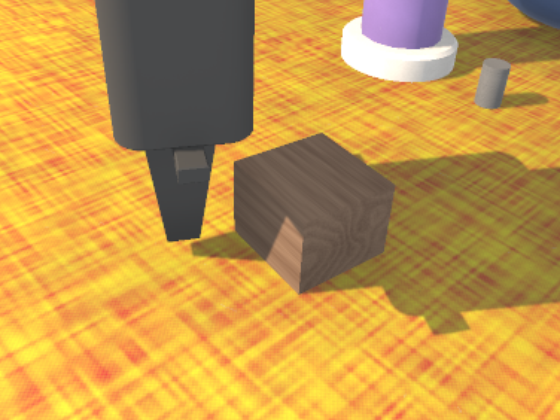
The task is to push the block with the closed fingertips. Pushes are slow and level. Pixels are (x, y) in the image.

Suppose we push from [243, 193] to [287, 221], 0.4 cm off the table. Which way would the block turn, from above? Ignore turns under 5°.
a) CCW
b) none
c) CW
b
